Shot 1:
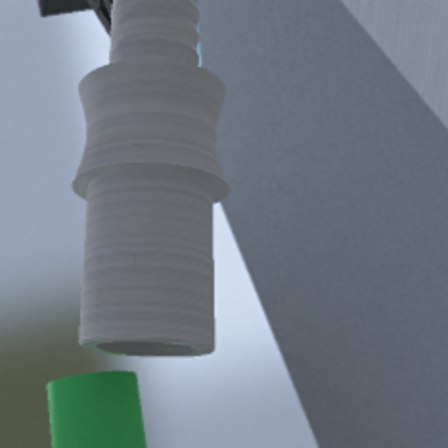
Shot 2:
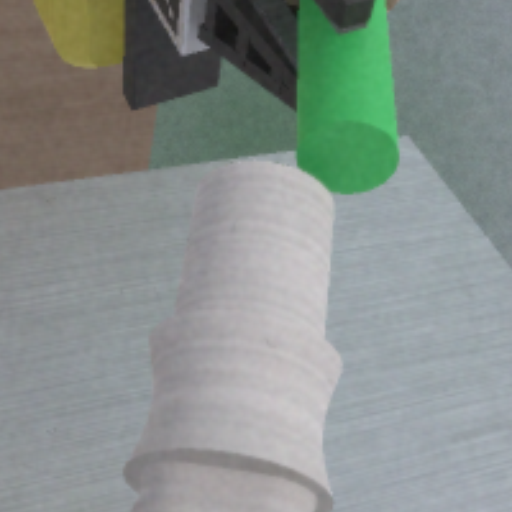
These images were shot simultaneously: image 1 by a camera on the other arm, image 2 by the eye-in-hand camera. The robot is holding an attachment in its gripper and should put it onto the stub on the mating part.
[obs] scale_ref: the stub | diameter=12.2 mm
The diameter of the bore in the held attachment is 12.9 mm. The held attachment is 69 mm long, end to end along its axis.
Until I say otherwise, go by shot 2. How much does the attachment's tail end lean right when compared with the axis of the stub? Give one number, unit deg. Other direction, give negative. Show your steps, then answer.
Leading end at x=264, y=200
30 mm back along its center line: x=234, y=435
If it were straight, that would be at x=254, y=415
The difference has a component of 21.9 px left
At about 9.66 px/mm, that's 21.9 / 9.66 = 2.3 mm
Its tail end leans asin(2.3 / 30) = 4° that way, so its leading end points right
So: -4

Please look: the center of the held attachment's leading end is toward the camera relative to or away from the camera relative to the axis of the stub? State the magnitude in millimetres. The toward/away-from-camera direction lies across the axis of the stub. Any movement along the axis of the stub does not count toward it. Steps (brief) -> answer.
Shot 2: leading end at x=264, y=200, stub at x=347, y=158
Shot 1: leading end at x=146, y=349, stub at x=92, y=379
Let g be the gap along the axis, d the offset away from shot 2's camera, and s the offset to the right in shot 2
s ≈ -10.0 mm
In shot 2 it looks 4.9 mm out along the axis: 0.7 g + 0.72 d + 0.04 s = 4.9
In shot 1 it looks 2.8 mm out along the axis: 0.99 g - 0.02 d - 0.14 s = 2.8
Solving: g = 1.5 mm, d = 5.9 mm
So: away, 5.9 mm

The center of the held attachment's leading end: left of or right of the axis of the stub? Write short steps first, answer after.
Leading end at x=264, y=200, stub at x=347, y=158
Gap along the axis ≈ 1.6 mm
Pushed straight on, it lands at x=265, y=191
Its miss has a component of 81.9 px left
Scale that way ≈ 8.23 px/mm
Offset = 81.9 / 8.23 = 10.0 mm
So: left

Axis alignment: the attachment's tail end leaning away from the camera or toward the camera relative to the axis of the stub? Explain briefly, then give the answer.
If it were straight, the attachment would be seen about 46° from end-on
It's seen about 56° from end-on
Its tail end leans 56 - 46 = 10° away from the camera, so its leading end points toward the camera
So: away

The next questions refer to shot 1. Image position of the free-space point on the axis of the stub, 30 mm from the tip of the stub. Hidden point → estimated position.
x=69, y=175

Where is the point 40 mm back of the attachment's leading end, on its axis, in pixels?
x=152, y=68

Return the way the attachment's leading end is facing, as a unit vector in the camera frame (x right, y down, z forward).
[-0.05, 0.91, -0.42]

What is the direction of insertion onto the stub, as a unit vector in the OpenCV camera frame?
[0.12, 0.88, -0.47]

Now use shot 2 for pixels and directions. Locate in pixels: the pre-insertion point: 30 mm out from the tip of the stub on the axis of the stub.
x=355, y=371

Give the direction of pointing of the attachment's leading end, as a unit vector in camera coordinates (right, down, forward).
[0.16, -0.76, 0.62]

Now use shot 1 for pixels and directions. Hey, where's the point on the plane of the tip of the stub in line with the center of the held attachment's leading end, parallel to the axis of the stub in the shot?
x=148, y=361
